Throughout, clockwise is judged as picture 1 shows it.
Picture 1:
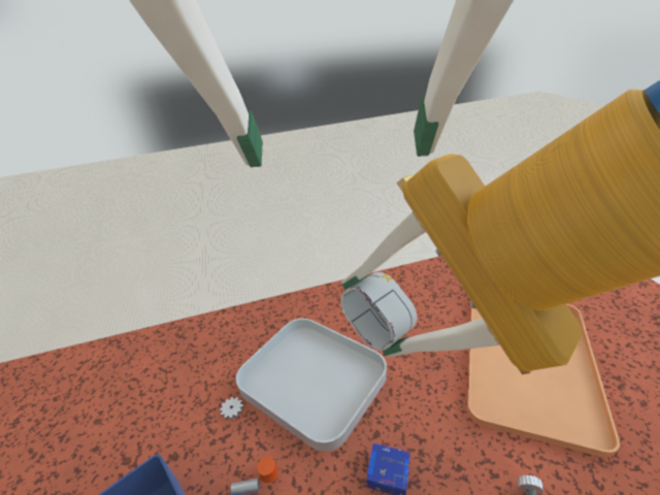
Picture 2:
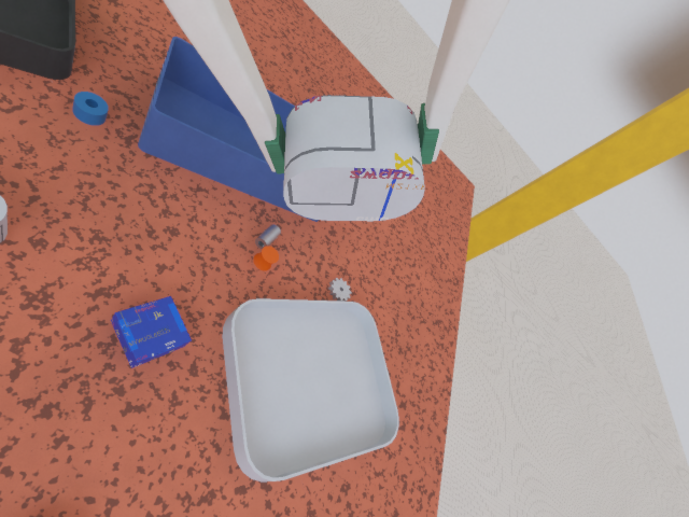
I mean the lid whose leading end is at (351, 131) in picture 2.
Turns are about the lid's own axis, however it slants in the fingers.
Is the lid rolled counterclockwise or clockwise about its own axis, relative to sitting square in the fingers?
Counterclockwise
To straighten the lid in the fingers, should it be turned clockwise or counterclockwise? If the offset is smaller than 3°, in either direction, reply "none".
Clockwise
